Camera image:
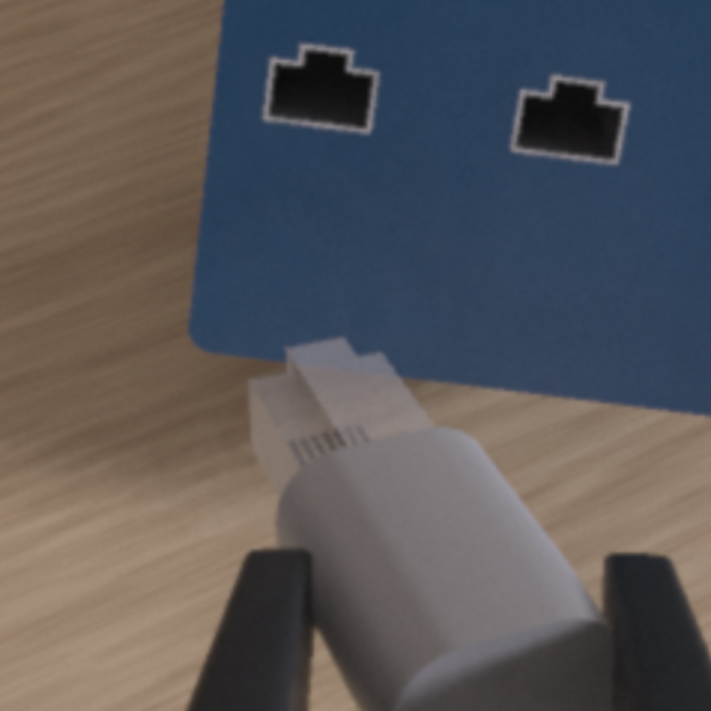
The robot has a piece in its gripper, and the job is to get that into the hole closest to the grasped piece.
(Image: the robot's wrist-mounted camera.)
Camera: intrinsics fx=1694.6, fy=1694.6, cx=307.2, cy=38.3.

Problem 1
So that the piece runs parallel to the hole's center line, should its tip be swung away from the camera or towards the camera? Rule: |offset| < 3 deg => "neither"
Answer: neither
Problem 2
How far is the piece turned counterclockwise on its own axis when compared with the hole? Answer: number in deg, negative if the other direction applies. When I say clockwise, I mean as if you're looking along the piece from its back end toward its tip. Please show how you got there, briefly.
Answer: Across its tip, its midline runs from [249, 412] to [380, 384]
Matched to the hole, that would run from [249, 403] to [379, 393]
So it's rolled about 9° counterclockwise
=> 9
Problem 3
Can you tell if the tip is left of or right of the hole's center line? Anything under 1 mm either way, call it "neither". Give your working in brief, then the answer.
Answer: Tip at [315, 398], hole at [320, 95]
Gap along the axis ≈ 62.7 mm
Pushed straight in, it lands at [336, 126]
Its miss has a component of 17.8 px right
Scale that way ≈ 8.45 px/mm
Offset = 17.8 / 8.45 = 2.1 mm
=> right
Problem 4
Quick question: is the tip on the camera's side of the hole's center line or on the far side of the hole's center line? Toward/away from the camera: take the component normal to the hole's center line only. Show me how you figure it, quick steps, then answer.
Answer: Tip at [315, 398], hole at [320, 95]
Gap along the axis ≈ 62.7 mm
Pushed straight in, it lands at [336, 126]
Its miss has a component of 29.2 px away from the camera
Scale that way ≈ 7.9 px/mm
Offset = 29.2 / 7.9 = 3.7 mm
=> far side
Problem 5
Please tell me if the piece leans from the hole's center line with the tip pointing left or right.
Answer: left
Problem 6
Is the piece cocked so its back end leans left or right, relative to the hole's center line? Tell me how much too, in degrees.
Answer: 21 deg right
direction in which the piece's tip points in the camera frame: [-0.32, -0.33, 0.89]
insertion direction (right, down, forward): [0.04, -0.31, 0.95]
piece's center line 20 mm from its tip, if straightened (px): [305, 540]
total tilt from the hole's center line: 21 deg
